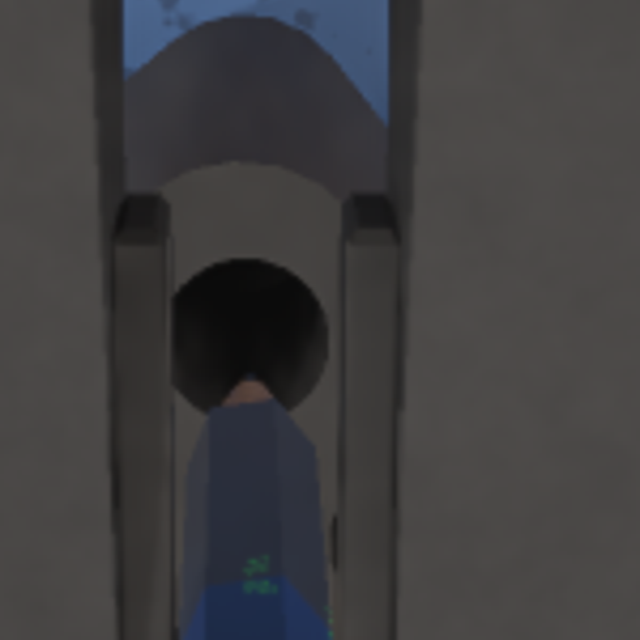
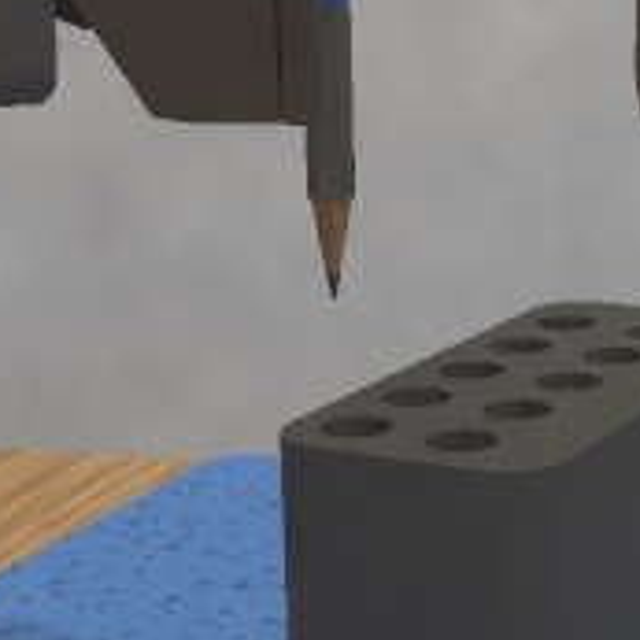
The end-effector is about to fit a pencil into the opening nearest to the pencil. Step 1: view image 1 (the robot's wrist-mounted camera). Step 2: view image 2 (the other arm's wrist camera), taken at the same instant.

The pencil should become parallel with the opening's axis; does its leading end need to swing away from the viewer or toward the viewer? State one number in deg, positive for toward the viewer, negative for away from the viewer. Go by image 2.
-1

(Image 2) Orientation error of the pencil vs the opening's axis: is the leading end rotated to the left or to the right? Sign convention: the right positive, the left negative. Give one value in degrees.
0

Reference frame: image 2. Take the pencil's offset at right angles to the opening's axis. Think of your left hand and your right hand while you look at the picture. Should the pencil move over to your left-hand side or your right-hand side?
It should move over to the right-hand side.

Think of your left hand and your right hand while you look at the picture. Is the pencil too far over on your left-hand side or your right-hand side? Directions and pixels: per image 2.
It's too far over on the left-hand side.

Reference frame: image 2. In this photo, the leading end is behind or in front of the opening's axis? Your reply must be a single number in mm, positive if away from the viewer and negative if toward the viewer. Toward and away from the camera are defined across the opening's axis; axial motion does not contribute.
-0.6
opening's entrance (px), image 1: (244, 342)
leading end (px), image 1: (250, 380)
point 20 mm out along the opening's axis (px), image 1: (243, 421)
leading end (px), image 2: (334, 299)
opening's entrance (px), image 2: (357, 426)
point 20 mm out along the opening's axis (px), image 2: (353, 305)
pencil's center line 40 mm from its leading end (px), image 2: (327, 48)
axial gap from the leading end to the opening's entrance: 21.2 mm
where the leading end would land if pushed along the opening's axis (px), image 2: (338, 428)
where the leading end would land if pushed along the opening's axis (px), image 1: (250, 299)
